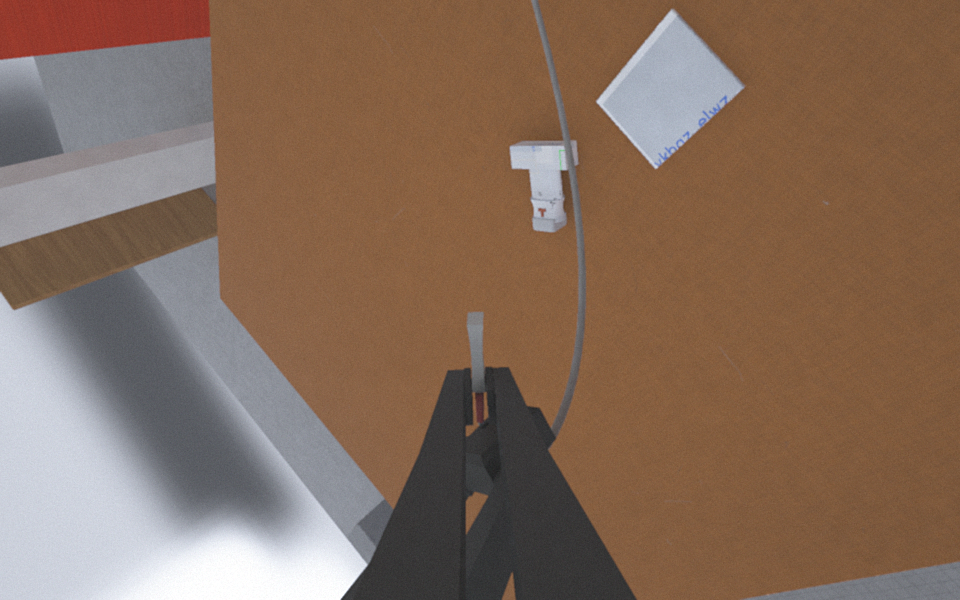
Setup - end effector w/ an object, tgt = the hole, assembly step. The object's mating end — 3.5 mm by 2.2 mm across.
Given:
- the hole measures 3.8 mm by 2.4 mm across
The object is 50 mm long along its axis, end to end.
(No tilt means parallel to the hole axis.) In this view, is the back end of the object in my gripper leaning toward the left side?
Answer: No
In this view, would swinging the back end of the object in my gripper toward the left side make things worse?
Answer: No
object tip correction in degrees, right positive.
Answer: 16
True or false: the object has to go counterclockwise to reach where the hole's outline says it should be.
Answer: False.
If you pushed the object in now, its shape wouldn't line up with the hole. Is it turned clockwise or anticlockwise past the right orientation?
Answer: It's turned anticlockwise past it.
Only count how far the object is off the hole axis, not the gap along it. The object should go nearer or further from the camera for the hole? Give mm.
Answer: Nearer, 2.0 mm.
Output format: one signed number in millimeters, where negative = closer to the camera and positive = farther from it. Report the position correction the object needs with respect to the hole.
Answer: -2.0
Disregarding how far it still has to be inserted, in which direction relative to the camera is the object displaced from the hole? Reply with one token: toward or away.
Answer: away
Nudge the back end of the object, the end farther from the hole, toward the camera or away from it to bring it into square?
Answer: Away from it
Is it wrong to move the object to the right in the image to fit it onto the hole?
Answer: No
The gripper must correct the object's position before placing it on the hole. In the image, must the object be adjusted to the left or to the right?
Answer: To the right
